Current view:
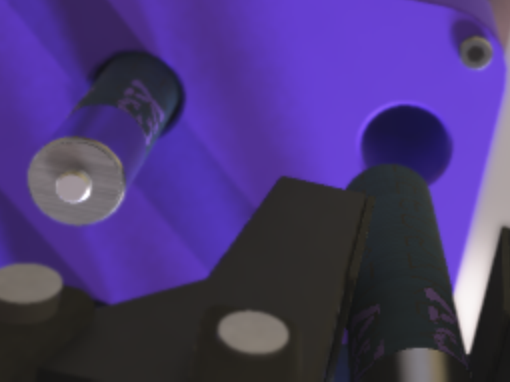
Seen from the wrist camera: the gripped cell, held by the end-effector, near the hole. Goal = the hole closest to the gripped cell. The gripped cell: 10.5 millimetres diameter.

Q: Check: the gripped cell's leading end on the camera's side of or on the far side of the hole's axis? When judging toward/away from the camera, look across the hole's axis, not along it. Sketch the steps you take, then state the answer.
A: Tip at (386, 204), hole at (404, 147)
Gap along the axis ≈ 23.7 mm
Pushed straight in, it lands at (389, 123)
Its miss has a component of 24.0 px towards the camera
Scale that way ≈ 6.88 px/mm
Offset = 24.0 / 6.88 = 3.5 mm
So: Camera's side
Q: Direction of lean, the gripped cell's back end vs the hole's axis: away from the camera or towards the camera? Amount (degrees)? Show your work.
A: Tip at (386, 204)
30 mm back along its center line: (409, 371)
If it were straight, that would be at (380, 365)
The difference has a component of 6.9 px away from the camera
At about 10.36 px/mm, that's 6.9 / 10.36 = 0.7 mm
Its back end leans asin(0.7 / 30) = 1° that way, so its tip points towards the camera
So: Away, 1 degree
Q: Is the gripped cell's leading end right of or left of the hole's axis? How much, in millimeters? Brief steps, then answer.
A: Tip at (386, 204), hole at (404, 147)
Gap along the axis ≈ 23.7 mm
Pushed straight in, it lands at (389, 123)
Its miss has a component of 15.8 px left
Scale that way ≈ 7.33 px/mm
Offset = 15.8 / 7.33 = 2.2 mm
So: Left, 2.2 mm
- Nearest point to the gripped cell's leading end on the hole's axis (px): (404, 232)
